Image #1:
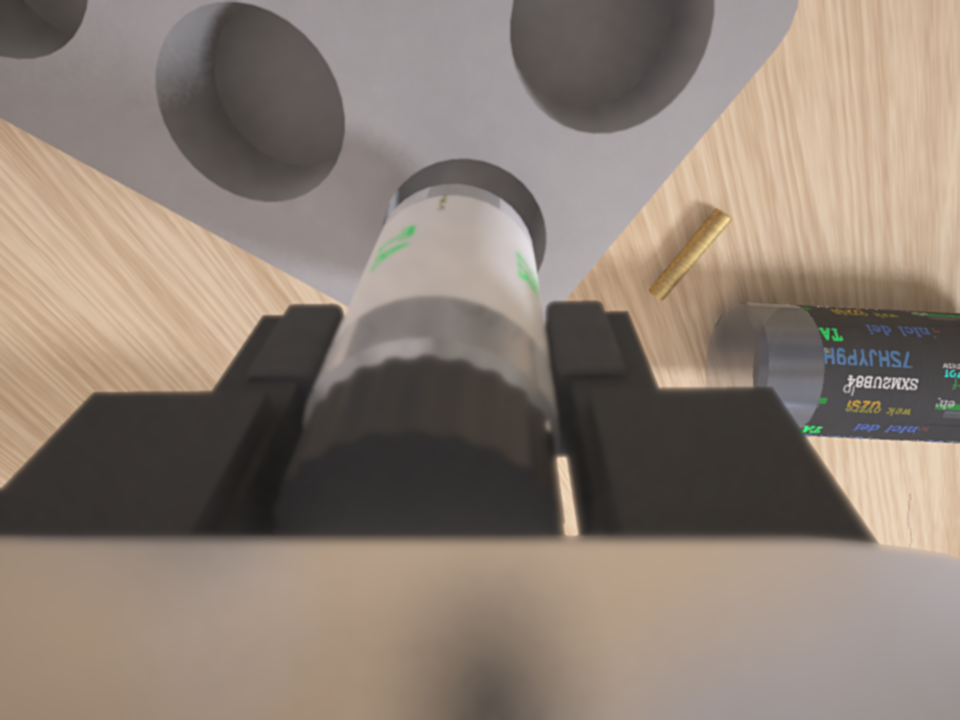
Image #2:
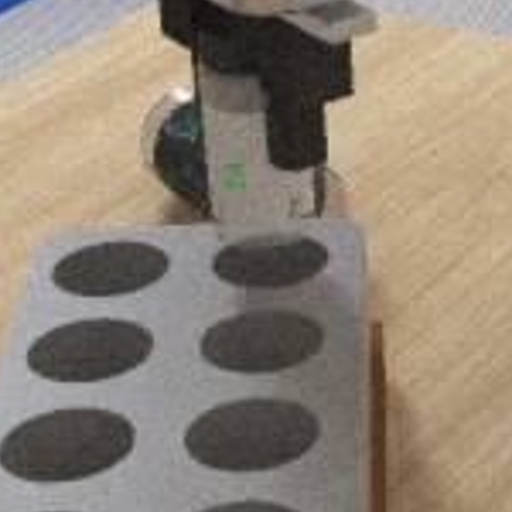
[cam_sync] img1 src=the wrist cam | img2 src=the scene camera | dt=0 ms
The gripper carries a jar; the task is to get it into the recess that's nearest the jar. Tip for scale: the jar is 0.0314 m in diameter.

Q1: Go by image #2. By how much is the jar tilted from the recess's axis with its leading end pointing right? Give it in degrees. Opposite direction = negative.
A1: 0

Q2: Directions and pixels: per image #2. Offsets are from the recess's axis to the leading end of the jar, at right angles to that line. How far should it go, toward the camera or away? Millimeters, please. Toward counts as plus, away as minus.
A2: -1.8 mm

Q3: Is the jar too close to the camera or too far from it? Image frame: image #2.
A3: Too close

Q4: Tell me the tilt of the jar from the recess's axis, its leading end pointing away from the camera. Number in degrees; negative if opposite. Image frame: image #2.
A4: 0
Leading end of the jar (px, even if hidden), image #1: [456, 257]
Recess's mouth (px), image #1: [464, 242]
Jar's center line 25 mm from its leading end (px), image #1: [448, 318]
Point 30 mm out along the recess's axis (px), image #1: [457, 307]
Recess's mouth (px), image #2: [270, 260]
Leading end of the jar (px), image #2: [265, 229]
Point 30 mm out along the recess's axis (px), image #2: [263, 174]
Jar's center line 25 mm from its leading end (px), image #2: [258, 157]
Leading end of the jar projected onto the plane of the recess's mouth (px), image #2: [267, 263]
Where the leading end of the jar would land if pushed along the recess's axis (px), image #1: [459, 235]
